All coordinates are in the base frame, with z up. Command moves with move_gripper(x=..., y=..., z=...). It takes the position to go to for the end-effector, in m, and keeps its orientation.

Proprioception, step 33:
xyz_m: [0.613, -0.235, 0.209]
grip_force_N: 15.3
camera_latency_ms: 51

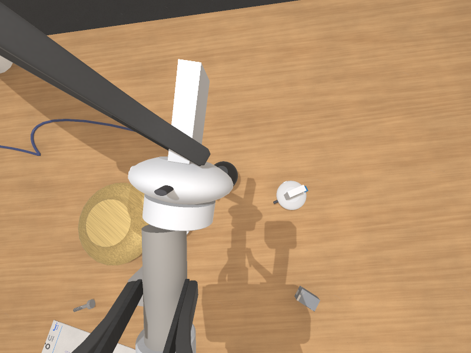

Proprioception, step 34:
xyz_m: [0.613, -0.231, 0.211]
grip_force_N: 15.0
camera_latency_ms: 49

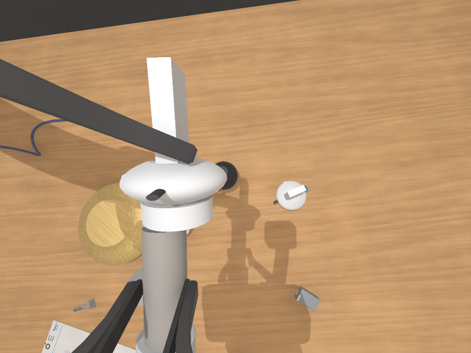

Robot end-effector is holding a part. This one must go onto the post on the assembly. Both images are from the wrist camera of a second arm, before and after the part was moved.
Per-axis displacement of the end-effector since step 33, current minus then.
[0.000, 0.004, 0.002]
